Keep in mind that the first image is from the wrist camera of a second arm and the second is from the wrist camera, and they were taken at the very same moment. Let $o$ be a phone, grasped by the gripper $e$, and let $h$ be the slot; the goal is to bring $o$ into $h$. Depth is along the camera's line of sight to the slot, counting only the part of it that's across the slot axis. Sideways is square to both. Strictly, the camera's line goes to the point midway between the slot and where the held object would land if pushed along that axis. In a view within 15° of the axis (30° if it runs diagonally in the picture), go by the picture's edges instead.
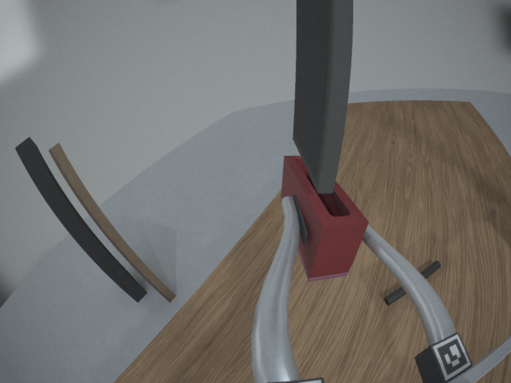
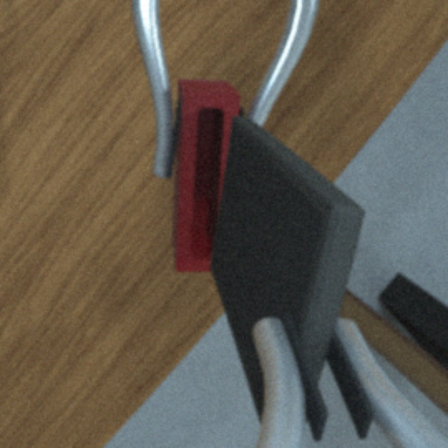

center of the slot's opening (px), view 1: [317, 181]
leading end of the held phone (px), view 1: [308, 161]
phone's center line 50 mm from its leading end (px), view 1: [315, 72]
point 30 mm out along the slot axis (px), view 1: [324, 133]
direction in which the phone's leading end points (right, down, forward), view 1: [0.01, 0.83, 0.55]
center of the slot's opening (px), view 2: [206, 187]
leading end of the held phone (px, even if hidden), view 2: [229, 194]
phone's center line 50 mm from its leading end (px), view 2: [253, 235]
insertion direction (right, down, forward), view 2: [0.02, -0.50, 0.87]
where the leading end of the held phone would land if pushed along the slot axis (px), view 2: [225, 184]
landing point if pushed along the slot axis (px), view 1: [305, 182]
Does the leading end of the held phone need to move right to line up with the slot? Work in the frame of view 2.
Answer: no
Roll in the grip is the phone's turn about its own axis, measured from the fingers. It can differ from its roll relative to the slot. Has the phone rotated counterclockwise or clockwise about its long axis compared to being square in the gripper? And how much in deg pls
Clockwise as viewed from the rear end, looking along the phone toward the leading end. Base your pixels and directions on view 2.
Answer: clockwise, 5°
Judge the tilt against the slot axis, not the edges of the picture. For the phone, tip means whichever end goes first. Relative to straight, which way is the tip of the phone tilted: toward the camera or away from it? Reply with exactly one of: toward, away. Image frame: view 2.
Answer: away
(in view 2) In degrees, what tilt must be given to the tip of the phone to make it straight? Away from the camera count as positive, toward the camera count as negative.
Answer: -2°
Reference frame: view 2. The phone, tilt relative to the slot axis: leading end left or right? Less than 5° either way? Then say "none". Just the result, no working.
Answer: none
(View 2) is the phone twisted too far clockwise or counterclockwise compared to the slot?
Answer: clockwise
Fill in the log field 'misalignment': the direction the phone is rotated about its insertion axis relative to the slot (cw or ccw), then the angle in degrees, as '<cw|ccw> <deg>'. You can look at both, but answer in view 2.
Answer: cw 5
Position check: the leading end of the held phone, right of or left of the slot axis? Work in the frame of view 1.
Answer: left
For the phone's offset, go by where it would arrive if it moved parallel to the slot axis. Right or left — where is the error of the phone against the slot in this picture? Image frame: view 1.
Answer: Left
